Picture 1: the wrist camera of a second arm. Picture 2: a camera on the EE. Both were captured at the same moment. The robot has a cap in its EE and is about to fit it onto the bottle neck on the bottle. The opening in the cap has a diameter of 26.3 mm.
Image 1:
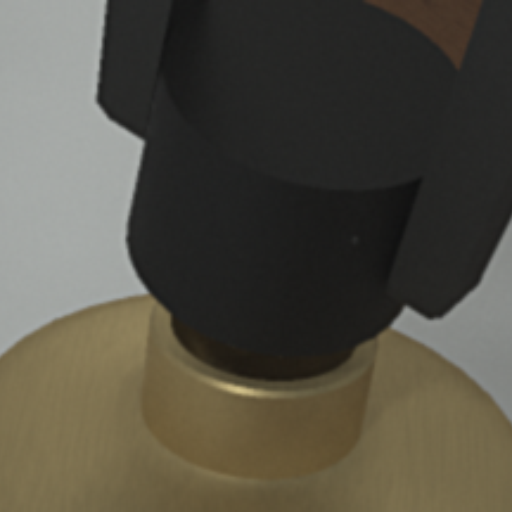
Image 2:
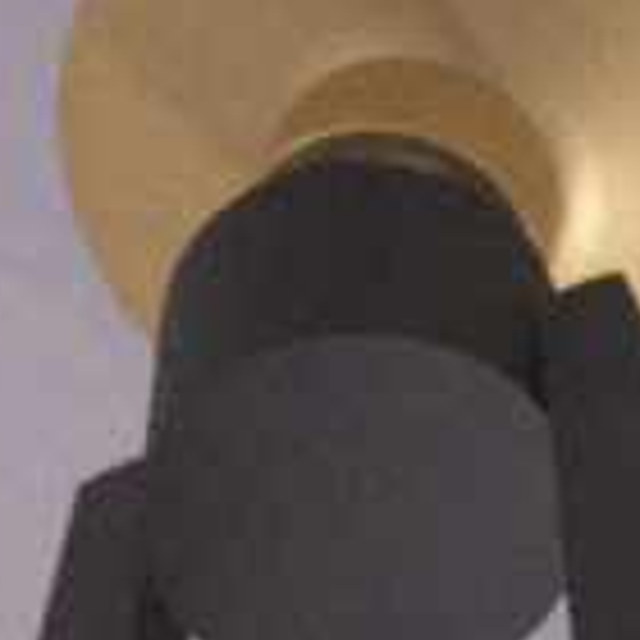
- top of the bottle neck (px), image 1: (264, 326)
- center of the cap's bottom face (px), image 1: (269, 254)
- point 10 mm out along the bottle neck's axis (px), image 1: (276, 245)
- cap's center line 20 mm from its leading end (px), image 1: (312, 100)
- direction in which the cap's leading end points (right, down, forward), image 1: [-0.12, 0.59, 0.80]
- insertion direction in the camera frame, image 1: [-0.05, 0.72, 0.69]
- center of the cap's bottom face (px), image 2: (361, 333)
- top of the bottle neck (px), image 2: (386, 264)
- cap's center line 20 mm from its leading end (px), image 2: (360, 504)
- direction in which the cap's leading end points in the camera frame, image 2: [0.00, -0.36, 0.93]
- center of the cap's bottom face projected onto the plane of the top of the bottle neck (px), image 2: (382, 270)
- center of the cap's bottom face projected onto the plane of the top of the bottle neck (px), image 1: (258, 326)
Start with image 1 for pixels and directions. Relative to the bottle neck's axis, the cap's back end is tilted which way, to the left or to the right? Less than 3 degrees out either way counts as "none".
right
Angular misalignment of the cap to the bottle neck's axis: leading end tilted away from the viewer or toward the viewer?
away
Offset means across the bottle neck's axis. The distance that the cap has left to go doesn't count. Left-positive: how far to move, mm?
-0.6 mm
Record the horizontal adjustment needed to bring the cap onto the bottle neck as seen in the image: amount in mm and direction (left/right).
0.6 mm right
